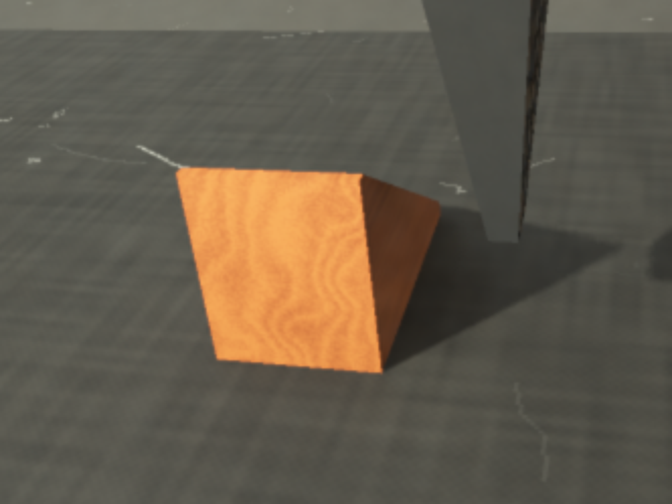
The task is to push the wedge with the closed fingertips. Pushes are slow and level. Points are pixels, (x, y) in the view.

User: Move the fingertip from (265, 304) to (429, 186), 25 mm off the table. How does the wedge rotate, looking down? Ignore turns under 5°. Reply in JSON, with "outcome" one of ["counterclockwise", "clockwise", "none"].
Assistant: {"outcome": "counterclockwise"}
